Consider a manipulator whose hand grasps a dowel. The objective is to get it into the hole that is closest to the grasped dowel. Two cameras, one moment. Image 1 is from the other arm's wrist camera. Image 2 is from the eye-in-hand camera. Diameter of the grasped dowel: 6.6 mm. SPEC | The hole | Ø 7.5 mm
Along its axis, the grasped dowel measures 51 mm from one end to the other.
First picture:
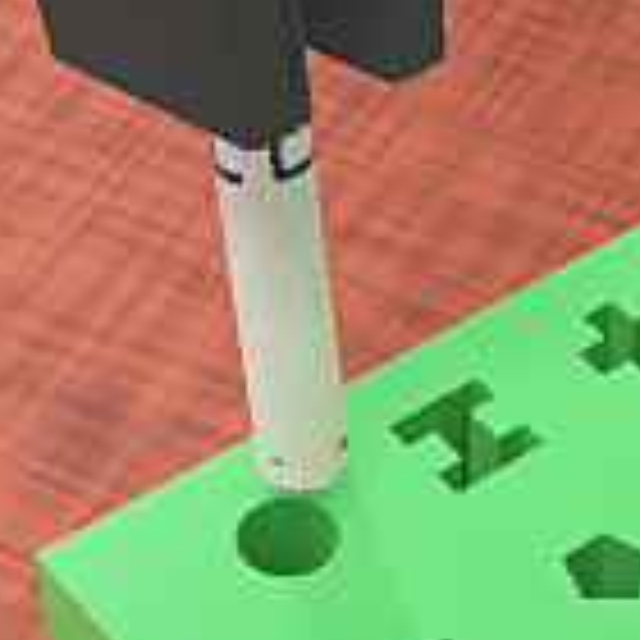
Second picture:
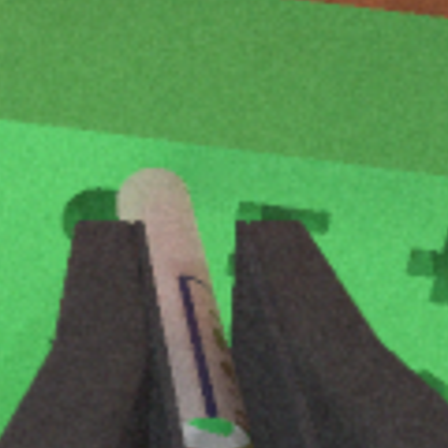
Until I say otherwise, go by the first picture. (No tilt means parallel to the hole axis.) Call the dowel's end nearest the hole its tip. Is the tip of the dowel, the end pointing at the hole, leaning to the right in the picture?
Yes
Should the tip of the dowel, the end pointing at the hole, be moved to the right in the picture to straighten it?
No
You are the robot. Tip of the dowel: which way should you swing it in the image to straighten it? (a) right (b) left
b
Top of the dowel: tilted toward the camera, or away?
Away
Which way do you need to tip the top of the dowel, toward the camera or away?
toward
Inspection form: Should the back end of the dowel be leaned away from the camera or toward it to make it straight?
The back end should be leaned 13° toward the camera.
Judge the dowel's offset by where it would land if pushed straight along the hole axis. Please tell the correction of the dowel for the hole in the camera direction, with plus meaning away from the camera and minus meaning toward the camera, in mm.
-5.5 mm
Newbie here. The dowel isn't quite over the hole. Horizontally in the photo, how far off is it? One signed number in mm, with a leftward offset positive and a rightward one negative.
-1.6 mm
